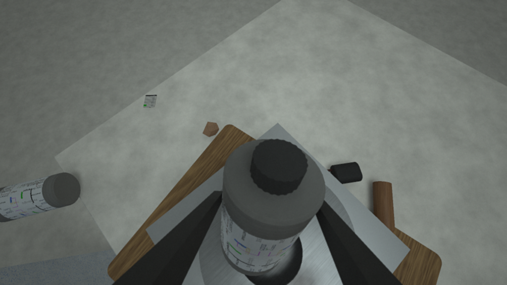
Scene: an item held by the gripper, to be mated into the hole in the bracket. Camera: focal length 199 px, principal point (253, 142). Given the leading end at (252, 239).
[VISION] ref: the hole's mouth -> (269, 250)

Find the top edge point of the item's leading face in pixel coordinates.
(251, 211)

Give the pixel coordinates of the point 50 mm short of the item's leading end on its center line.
(261, 214)

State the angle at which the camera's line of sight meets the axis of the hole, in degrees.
6.8 deg

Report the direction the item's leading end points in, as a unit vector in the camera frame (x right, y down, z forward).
[-0.13, 0.70, 0.70]

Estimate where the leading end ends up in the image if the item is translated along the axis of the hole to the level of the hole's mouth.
(252, 238)

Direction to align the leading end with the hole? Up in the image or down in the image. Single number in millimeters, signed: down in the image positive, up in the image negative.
10

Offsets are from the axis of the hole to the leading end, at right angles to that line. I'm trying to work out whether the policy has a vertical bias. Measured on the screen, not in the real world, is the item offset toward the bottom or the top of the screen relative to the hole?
Top

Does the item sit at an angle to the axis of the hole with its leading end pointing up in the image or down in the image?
down

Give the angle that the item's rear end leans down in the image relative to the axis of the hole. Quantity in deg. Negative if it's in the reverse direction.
-22.4

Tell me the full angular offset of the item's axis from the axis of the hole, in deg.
23.8 deg
